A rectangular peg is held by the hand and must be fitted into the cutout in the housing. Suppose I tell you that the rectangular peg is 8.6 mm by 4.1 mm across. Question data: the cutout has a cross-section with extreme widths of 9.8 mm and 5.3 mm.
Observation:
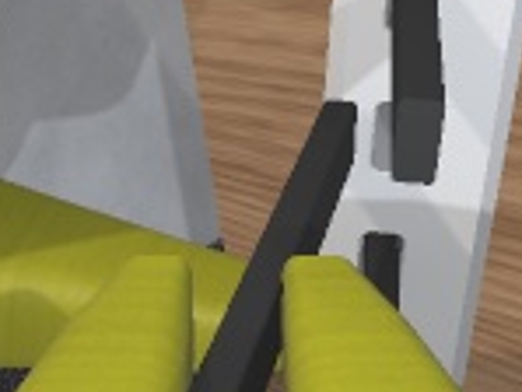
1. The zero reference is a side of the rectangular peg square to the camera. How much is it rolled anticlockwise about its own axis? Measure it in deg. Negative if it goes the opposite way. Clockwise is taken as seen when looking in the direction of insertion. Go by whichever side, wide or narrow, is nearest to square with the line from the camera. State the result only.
18

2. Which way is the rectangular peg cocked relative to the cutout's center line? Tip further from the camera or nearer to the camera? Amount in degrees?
Further, 1°

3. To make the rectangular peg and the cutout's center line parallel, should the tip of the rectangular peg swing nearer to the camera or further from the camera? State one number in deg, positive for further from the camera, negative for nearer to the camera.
-1

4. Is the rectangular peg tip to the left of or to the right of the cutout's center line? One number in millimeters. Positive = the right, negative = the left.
-7

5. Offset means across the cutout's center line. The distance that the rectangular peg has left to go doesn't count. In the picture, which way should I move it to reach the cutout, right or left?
right

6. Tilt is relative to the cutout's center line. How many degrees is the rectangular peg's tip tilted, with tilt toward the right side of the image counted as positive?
9°

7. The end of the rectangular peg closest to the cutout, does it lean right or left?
It leans right.

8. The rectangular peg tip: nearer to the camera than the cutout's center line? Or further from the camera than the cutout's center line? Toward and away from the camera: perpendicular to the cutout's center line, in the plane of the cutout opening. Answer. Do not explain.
Nearer
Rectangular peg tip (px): (339, 131)
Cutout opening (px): (395, 139)
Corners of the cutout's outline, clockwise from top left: (377, 102), (421, 106), (412, 175), (369, 171)
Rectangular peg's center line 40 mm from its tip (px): (257, 325)
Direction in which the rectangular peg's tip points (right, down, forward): [0.29, -0.49, 0.83]
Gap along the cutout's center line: 1 mm
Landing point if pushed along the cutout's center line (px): (339, 127)
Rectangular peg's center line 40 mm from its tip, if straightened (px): (321, 338)
